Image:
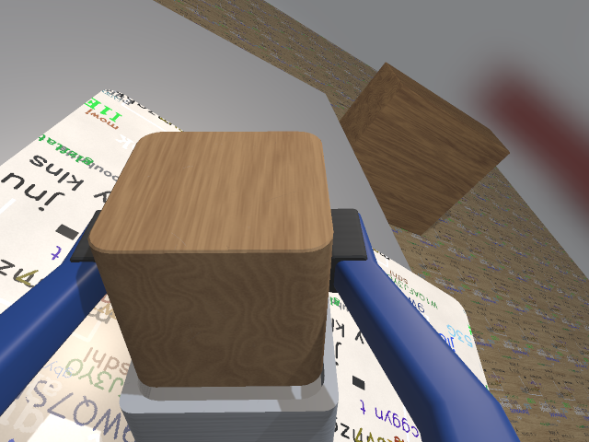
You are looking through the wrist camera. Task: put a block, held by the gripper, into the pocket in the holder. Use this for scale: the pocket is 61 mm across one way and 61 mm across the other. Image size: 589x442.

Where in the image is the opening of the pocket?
(237, 322)
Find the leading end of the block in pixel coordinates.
(236, 312)
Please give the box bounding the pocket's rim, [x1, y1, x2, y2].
[131, 263, 326, 401]
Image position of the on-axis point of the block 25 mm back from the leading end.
(230, 262)
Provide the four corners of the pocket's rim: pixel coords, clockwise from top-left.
(170, 264), (316, 263), (326, 399), (131, 401)
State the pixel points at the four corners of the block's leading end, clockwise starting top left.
(170, 256), (314, 255), (324, 386), (131, 388)
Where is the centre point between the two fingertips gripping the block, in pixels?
(229, 226)
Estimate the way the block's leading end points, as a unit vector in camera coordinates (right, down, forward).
[-0.01, 0.78, 0.62]
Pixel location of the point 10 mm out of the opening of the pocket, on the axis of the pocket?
(235, 304)
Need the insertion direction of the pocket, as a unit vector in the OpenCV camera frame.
[-0.01, 0.78, 0.62]
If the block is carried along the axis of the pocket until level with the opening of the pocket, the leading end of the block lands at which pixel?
(237, 321)
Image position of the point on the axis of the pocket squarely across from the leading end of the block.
(236, 313)
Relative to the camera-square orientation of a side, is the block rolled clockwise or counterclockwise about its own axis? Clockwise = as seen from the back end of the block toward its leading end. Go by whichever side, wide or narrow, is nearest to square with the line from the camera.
clockwise
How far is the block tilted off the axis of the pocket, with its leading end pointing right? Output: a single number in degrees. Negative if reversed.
0
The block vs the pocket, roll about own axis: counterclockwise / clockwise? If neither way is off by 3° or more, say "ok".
ok
